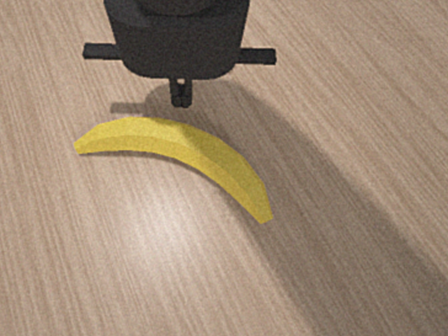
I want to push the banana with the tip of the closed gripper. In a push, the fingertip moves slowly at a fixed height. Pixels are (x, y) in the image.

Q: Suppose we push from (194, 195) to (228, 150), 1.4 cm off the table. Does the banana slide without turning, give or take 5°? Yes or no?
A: No
